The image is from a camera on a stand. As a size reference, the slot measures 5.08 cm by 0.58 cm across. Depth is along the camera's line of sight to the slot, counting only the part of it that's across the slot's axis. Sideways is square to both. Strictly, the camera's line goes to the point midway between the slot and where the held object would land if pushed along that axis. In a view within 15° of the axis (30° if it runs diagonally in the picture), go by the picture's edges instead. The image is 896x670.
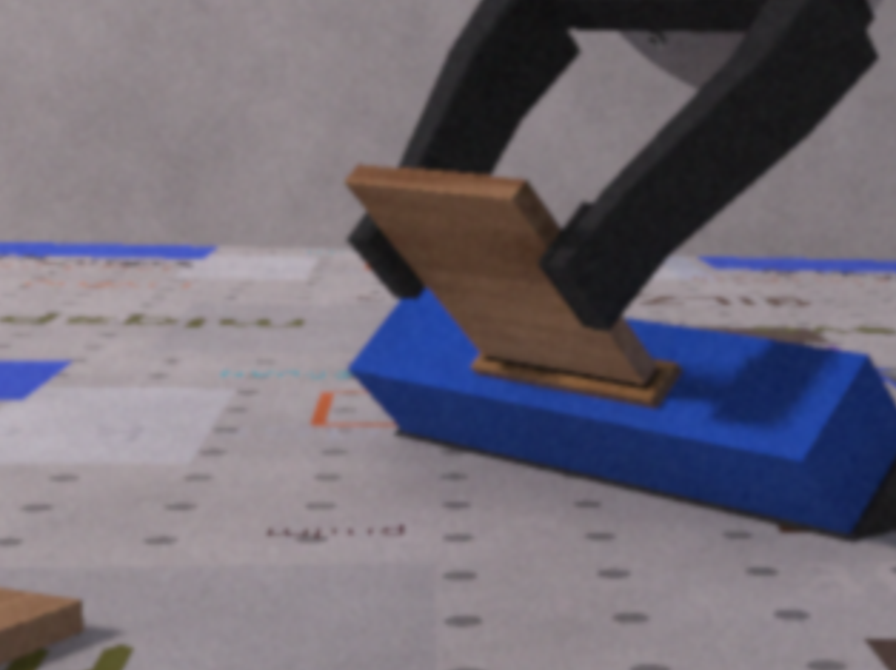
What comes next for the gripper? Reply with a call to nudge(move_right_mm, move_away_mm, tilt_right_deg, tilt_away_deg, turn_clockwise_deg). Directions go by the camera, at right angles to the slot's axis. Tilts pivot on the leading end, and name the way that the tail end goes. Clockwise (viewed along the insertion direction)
nudge(0.0, 0.2, 0, 0, 0)
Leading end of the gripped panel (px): (566, 360)
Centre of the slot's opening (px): (568, 363)
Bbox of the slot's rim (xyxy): [482, 340, 662, 389]
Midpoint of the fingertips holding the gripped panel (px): (472, 283)
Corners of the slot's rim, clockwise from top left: (496, 340), (662, 368), (647, 389), (482, 359)
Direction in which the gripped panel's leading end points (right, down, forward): [0.41, 0.60, 0.68]
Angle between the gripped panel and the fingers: 90°
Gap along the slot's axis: 1.3 mm
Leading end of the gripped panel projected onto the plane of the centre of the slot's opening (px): (569, 364)
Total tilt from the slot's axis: 0°
